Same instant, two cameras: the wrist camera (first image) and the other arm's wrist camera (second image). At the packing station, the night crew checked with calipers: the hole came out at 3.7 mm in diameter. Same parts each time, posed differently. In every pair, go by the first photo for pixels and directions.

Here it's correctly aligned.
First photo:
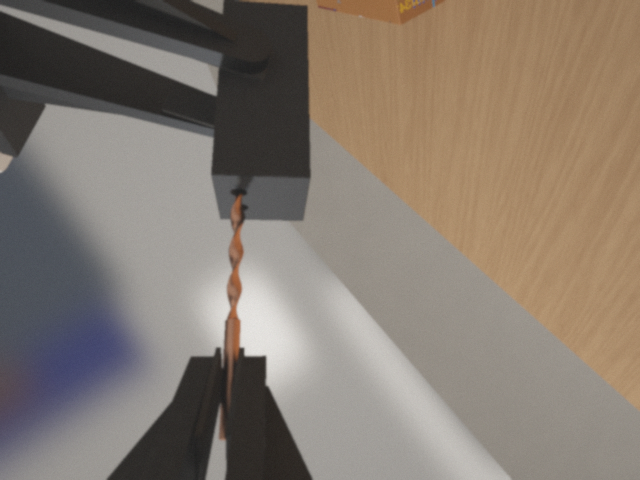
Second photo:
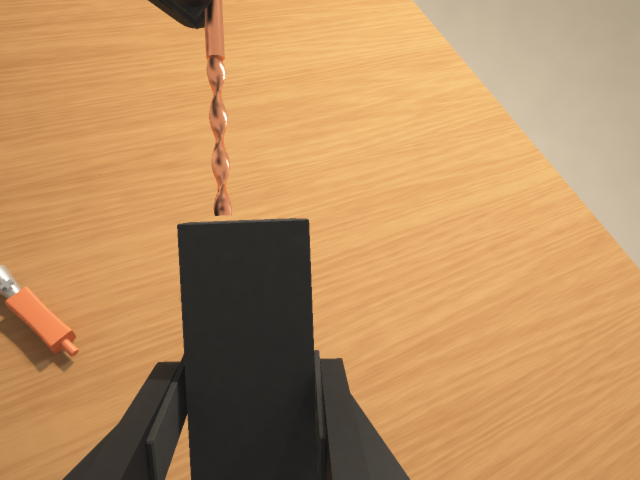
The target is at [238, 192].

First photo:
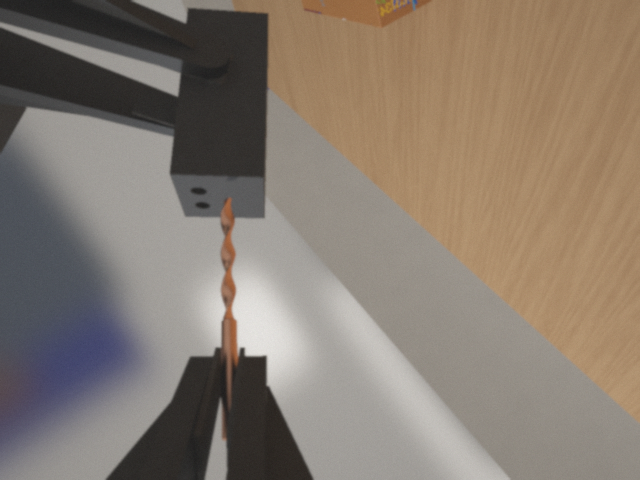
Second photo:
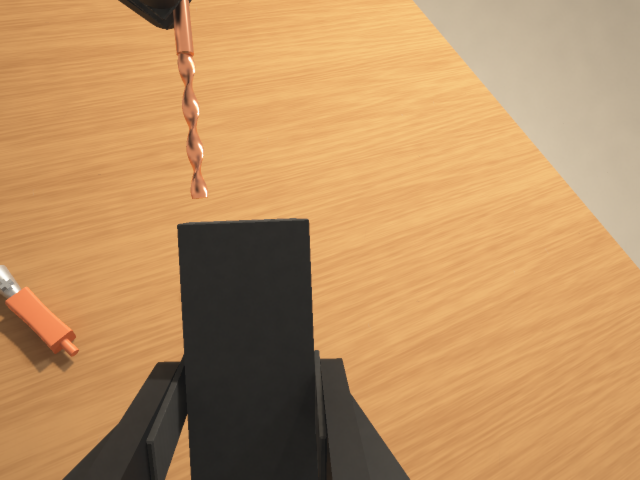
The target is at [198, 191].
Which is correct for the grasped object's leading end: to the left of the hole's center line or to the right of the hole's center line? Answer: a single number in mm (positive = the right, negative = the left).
+6.7
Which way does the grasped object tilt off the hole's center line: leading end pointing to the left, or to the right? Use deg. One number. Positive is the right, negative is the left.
-3
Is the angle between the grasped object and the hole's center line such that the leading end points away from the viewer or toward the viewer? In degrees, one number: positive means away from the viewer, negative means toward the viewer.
+3
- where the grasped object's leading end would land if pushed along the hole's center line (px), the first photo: [228, 183]
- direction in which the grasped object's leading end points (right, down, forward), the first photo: [-0.09, -0.90, 0.42]
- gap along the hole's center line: 4.7 mm

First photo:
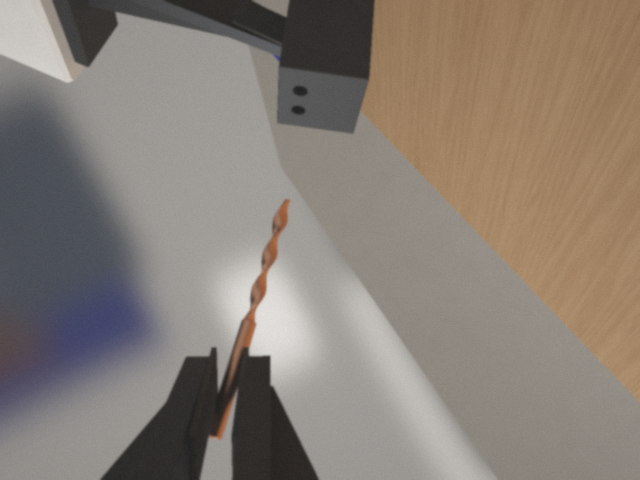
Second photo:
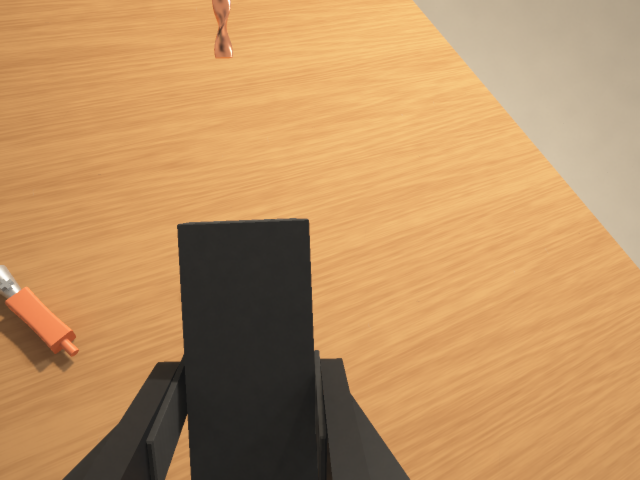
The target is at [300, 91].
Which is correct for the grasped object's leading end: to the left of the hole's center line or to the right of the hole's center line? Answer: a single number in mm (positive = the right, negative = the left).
+0.2
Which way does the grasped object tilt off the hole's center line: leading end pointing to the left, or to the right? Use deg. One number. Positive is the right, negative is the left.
+9
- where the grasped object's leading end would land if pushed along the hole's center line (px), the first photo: [300, 95]
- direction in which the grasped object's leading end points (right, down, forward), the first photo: [0.24, -0.90, 0.37]
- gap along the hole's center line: 29.6 mm

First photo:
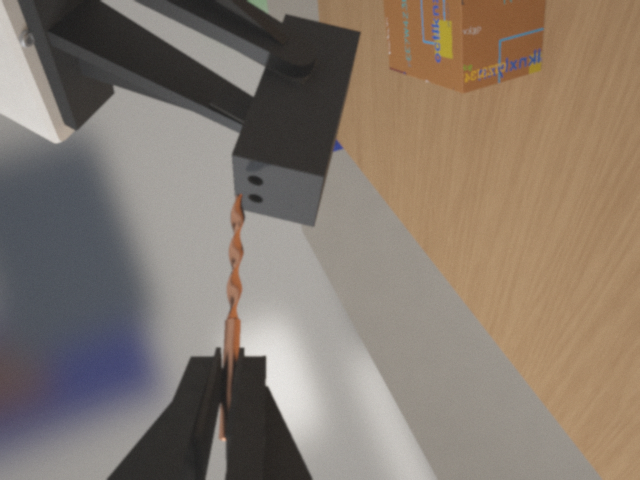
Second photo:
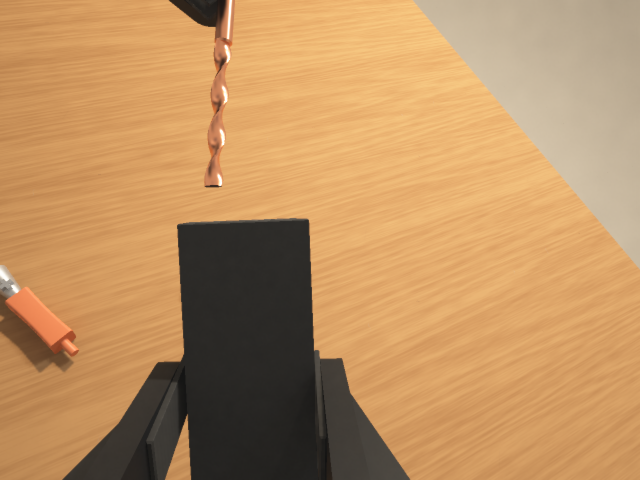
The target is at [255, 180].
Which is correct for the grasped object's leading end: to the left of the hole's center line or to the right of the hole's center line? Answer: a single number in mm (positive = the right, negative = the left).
-2.4
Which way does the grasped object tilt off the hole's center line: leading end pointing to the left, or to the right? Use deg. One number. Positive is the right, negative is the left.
-15
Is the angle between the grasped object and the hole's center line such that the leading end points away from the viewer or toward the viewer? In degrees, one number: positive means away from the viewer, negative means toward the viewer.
-3
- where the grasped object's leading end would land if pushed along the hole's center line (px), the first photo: [246, 174]
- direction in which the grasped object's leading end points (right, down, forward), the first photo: [-0.02, -0.92, 0.38]
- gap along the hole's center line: 6.4 mm
